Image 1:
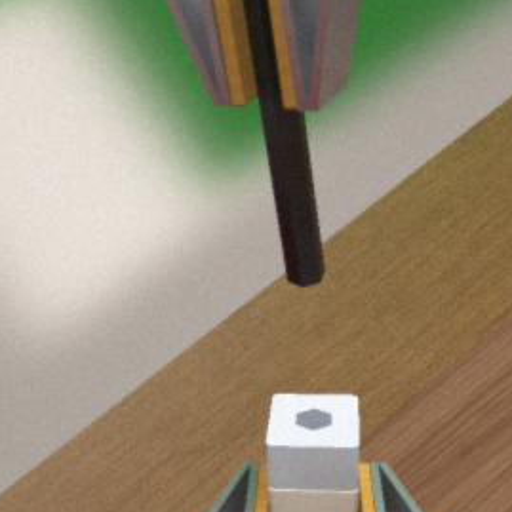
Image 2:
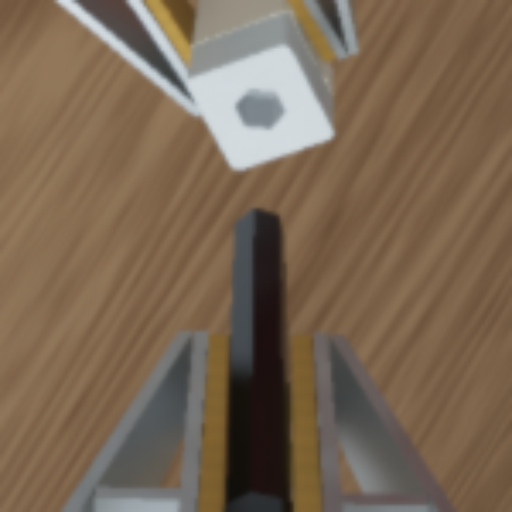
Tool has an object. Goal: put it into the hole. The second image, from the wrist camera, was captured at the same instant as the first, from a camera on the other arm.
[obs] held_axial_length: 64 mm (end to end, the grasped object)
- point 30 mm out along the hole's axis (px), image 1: (312, 266)
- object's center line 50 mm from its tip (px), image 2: (258, 474)
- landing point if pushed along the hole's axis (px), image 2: (265, 106)
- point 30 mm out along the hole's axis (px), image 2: (252, 242)
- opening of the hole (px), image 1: (313, 419)
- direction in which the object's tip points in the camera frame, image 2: [0.06, -0.29, 0.96]
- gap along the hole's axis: 27.8 mm
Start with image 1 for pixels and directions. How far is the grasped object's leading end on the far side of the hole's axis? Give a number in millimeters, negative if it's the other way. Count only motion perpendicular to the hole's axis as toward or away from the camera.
-0.1
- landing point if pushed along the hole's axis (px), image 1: (308, 419)
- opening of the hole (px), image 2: (260, 109)
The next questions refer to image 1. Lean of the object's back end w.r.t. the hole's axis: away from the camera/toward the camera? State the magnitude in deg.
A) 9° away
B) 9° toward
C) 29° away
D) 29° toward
B
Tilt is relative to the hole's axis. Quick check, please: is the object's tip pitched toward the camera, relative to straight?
No
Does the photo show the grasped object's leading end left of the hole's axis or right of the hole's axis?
left
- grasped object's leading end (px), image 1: (306, 278)
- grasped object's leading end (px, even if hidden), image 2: (259, 229)
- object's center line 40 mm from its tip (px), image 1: (273, 48)
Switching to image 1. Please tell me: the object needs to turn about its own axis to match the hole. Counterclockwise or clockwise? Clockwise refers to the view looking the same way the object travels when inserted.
counterclockwise
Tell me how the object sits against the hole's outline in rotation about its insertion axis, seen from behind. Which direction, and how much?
Clockwise, 11 degrees
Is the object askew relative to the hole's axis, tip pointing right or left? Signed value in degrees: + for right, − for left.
+6
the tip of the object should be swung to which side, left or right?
left
